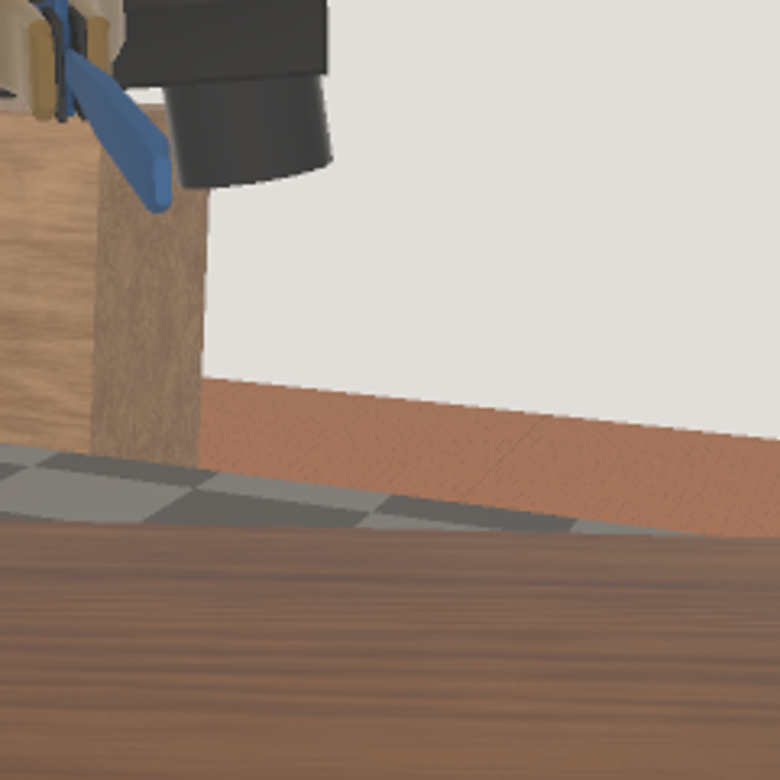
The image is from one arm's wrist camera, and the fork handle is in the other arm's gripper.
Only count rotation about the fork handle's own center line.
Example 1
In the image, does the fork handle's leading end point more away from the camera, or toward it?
Toward
